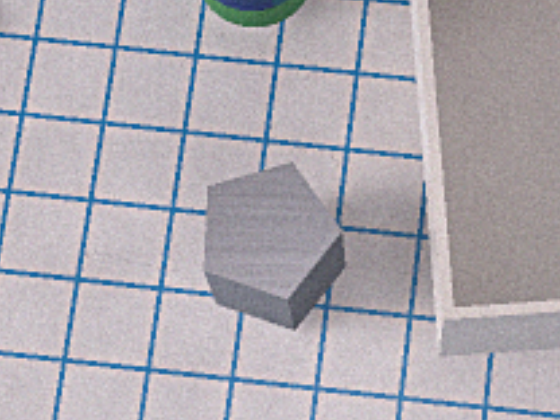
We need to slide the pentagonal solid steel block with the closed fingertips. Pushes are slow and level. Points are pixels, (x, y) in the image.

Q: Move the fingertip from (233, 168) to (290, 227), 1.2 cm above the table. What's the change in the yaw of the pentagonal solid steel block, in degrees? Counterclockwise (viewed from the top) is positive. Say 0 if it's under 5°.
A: -20
